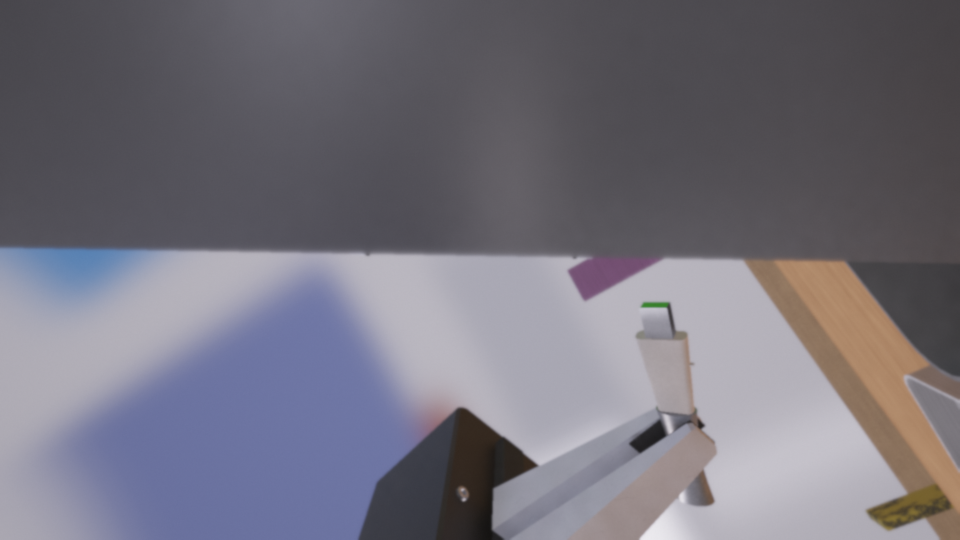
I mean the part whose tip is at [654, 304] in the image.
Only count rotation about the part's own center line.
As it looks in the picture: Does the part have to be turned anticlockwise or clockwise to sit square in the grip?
anticlockwise
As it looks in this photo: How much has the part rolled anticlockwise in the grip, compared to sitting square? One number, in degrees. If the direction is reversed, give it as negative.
-29.6
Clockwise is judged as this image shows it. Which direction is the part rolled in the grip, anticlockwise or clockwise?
clockwise
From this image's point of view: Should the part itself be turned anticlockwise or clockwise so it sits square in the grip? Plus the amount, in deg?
anticlockwise, 29.6 deg
